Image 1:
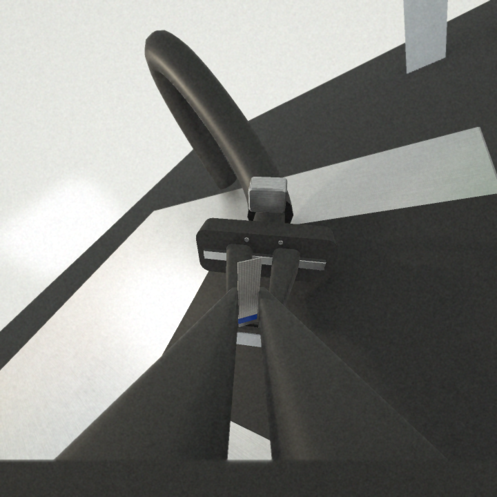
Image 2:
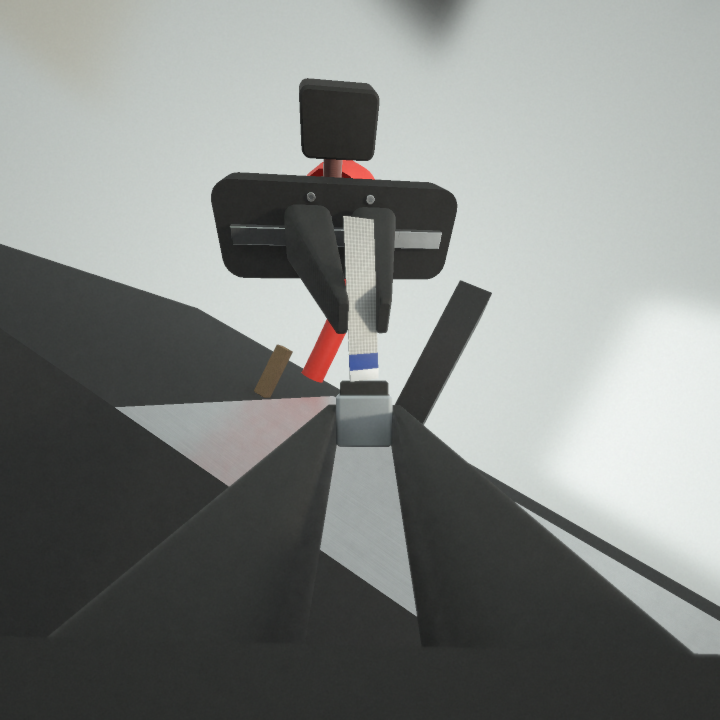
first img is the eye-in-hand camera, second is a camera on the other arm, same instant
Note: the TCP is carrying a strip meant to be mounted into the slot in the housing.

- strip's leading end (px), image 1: [247, 324]
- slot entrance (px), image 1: [248, 324]
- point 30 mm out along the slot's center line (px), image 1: [246, 300]
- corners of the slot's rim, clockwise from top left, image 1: [238, 322], [258, 324], [258, 327], [237, 324]
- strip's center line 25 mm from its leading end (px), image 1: [248, 302]
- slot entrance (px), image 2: [363, 381]
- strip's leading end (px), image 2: [364, 379]
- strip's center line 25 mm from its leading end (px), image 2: [362, 313]
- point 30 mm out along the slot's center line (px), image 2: [363, 301]
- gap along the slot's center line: 0.6 mm
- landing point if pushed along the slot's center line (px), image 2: [364, 381]
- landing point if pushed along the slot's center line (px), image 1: [247, 324]

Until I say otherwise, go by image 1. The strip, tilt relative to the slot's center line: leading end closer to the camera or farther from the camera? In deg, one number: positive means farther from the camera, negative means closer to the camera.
-3.6

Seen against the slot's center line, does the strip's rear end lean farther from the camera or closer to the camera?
farther

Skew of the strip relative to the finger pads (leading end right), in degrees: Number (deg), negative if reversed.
-1.4

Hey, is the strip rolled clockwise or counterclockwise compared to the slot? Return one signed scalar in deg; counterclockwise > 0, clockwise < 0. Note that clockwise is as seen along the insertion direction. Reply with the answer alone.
25.7

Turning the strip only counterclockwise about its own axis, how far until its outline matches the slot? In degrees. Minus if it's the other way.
-25.7

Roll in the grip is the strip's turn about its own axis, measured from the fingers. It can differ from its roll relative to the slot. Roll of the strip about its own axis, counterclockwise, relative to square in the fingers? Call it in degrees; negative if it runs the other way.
17.7

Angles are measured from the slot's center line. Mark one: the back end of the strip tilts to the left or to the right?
right

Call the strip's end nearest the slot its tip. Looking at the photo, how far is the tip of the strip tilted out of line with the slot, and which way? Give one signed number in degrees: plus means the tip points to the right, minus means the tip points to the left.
-2.9°
